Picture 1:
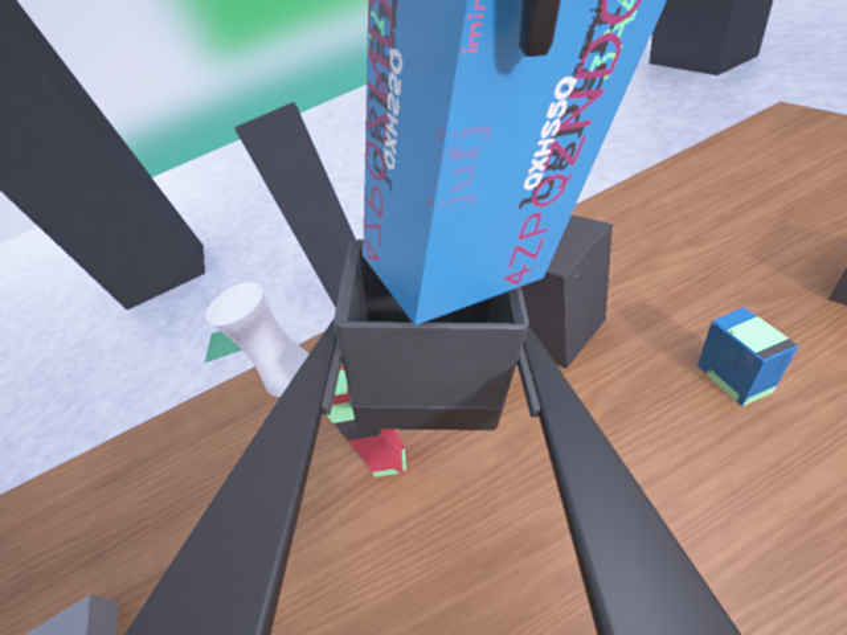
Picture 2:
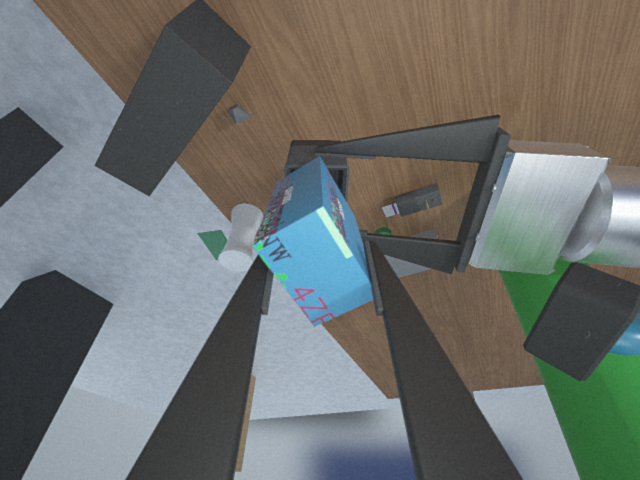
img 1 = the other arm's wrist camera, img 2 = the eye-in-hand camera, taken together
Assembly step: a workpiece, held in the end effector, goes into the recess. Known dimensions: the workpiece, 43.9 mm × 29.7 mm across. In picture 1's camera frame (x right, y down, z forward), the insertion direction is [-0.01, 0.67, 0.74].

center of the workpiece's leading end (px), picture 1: (453, 267)
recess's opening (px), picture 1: (430, 278)
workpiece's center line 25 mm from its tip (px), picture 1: (471, 189)
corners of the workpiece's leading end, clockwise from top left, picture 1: (362, 255), (483, 223), (543, 278), (414, 325)
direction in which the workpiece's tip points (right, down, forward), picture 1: [-0.11, 0.67, 0.74]
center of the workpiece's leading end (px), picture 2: (317, 199)
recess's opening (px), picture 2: (316, 205)
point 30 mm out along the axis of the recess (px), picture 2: (316, 229)
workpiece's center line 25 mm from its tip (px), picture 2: (317, 214)
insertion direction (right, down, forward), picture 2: [0.00, -0.54, 0.84]
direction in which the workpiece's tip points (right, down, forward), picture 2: [0.00, -0.45, 0.89]
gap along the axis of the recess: 4.7 mm
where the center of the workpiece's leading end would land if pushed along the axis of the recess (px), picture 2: (317, 196)
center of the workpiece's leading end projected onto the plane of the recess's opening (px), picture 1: (452, 279)
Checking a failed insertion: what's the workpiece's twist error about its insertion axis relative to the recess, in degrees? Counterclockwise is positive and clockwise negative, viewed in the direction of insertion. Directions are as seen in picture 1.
31°
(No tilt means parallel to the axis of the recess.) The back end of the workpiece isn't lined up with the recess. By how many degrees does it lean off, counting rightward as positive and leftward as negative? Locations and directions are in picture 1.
+6°
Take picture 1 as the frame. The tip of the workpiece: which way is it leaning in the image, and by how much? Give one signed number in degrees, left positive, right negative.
6°
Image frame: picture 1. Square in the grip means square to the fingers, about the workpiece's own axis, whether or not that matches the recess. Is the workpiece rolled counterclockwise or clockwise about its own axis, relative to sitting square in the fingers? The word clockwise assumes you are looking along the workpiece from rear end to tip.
counterclockwise
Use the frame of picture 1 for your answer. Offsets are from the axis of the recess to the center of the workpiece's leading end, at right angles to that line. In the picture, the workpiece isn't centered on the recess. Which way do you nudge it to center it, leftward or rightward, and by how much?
Leftward, 6.6 mm
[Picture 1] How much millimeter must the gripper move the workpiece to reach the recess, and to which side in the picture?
6.6 mm to the left
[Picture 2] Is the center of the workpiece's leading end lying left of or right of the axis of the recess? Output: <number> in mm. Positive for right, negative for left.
0.4
